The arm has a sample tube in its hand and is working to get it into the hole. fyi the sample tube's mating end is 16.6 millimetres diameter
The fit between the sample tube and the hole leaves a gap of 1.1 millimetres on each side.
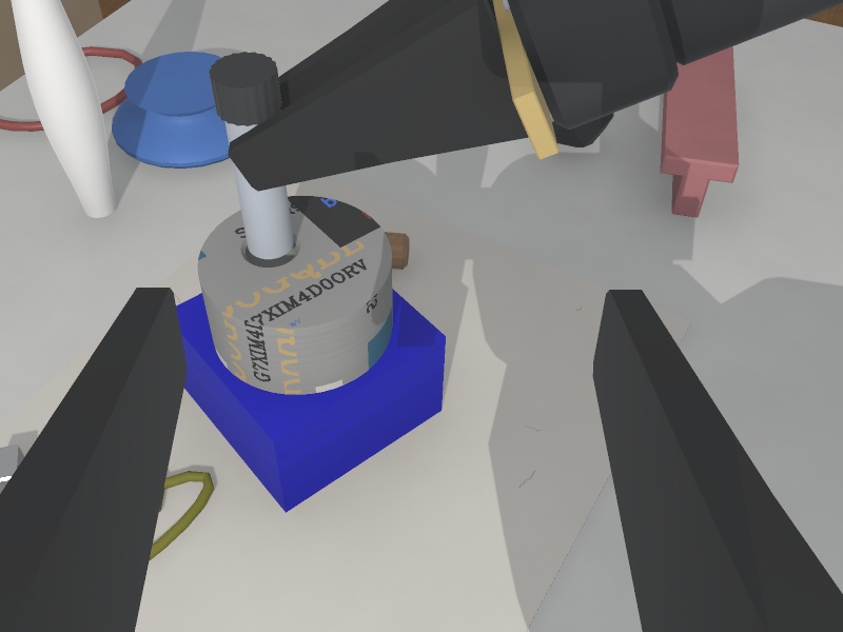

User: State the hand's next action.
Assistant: It's lined up and straight, so push it straight in.

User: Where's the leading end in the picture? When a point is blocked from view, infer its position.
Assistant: (270, 245)

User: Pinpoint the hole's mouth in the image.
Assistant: (270, 247)

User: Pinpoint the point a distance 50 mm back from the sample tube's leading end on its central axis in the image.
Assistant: (252, 130)

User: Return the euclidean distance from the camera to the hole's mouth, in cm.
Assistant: 33.4 cm

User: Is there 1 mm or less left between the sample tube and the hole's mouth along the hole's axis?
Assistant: yes

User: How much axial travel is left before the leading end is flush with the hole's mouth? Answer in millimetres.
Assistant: 0.3 mm

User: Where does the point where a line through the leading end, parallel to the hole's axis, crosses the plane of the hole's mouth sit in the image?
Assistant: (271, 246)
